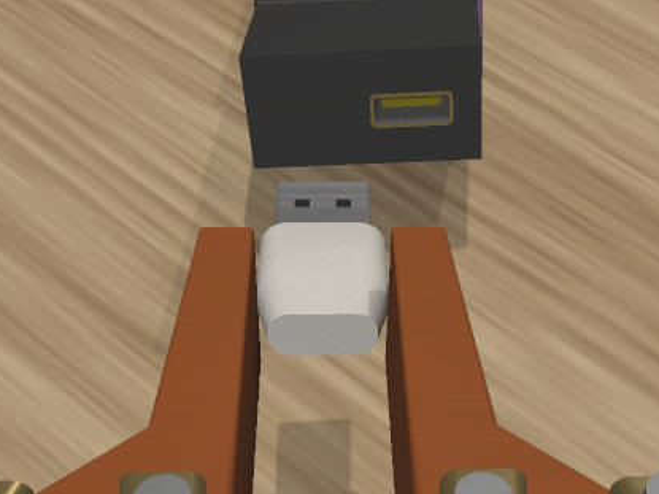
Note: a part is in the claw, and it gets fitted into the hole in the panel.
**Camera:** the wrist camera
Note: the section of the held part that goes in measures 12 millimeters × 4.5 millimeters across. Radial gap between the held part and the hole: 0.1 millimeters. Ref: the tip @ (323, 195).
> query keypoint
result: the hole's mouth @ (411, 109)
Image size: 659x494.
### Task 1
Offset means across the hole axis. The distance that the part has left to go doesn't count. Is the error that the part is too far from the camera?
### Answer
No
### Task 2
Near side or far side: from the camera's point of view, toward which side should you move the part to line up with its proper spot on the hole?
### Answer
Far side
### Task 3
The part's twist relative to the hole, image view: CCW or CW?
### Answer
CW
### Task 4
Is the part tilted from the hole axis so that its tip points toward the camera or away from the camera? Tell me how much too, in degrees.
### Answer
1° toward
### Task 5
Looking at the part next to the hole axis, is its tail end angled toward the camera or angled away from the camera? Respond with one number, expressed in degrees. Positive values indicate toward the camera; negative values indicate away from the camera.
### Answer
-1
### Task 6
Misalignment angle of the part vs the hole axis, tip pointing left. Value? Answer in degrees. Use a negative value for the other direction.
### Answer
+4
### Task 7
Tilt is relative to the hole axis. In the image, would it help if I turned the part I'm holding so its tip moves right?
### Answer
Yes
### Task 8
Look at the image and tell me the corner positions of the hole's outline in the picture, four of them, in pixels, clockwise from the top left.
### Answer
(373, 97), (449, 94), (449, 121), (374, 124)
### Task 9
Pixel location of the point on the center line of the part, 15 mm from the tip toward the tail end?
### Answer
(323, 258)
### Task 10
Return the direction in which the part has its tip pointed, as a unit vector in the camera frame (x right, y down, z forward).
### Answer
[-0.02, -0.60, 0.80]
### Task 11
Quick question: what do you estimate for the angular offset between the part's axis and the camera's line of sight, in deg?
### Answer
31
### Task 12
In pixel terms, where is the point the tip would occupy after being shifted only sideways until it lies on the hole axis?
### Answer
(411, 227)
